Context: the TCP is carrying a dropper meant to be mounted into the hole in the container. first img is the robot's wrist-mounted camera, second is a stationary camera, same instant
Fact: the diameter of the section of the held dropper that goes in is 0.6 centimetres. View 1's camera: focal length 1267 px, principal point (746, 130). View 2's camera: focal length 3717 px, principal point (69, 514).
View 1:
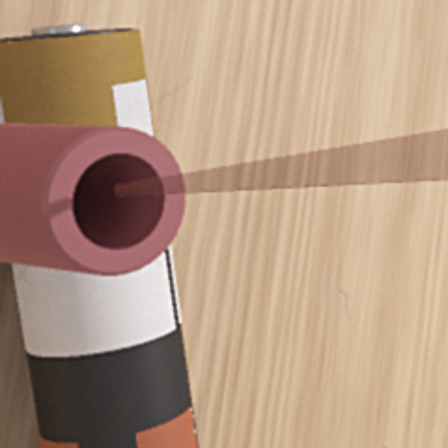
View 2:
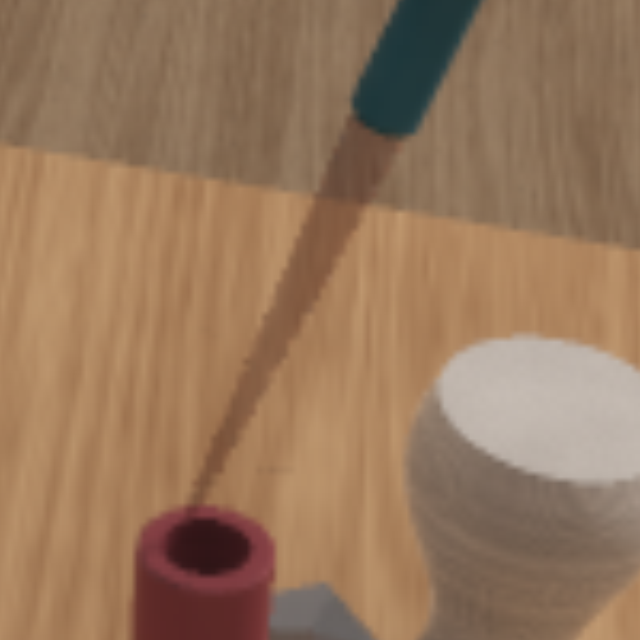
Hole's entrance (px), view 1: (119, 201)
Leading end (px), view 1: (118, 190)
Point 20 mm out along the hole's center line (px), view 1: (247, 212)
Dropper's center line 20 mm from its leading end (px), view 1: (307, 169)
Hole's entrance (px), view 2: (206, 546)
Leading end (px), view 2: (188, 516)
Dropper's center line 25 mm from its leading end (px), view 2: (285, 317)
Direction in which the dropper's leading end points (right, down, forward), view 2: [-0.38, 0.81, 0.45]
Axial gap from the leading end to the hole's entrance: 3.1 mm
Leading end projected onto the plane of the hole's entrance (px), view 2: (186, 539)
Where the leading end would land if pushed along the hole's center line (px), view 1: (100, 189)
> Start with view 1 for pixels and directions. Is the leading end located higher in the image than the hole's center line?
Yes
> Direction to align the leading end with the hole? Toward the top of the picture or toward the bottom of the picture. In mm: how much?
1.0 mm down
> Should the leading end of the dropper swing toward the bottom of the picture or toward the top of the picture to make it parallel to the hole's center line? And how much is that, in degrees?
9° up
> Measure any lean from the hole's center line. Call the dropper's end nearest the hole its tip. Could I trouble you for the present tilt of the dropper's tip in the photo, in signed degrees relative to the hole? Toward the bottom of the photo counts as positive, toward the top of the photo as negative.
+9°
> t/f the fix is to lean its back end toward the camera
true
